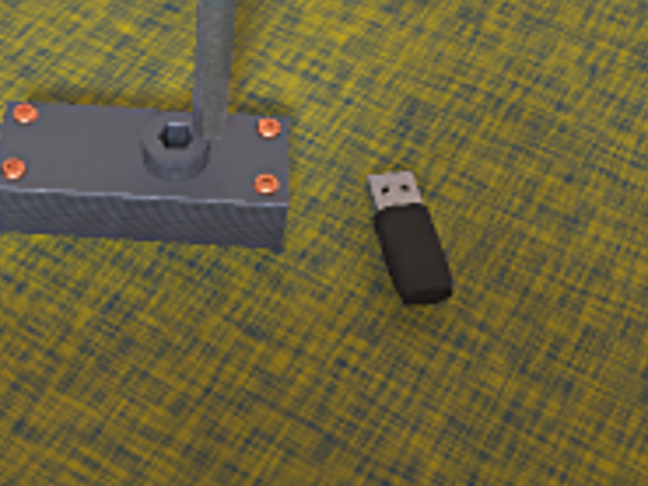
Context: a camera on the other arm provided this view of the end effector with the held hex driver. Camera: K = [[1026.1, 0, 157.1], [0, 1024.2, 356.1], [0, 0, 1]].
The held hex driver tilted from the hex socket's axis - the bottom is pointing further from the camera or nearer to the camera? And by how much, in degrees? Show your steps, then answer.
If it were straight, the held hex driver would be seen about 43° from end-on
It's seen about 43° from end-on
Its tail end leans 43 - 43 = 0°
So: 0 degrees
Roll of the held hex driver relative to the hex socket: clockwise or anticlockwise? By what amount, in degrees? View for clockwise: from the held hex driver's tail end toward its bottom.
Unclear from this view: probably between 5 degrees anticlockwise and 37 degrees anticlockwise. I'd look again from closer, or from another side.
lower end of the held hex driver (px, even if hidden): (208, 130)
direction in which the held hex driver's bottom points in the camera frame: [0.00, 0.51, 0.86]
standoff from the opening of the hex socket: 2.4 mm
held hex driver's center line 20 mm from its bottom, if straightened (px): (212, 67)
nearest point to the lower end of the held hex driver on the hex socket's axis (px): (176, 128)
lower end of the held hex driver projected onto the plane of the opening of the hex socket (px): (208, 137)
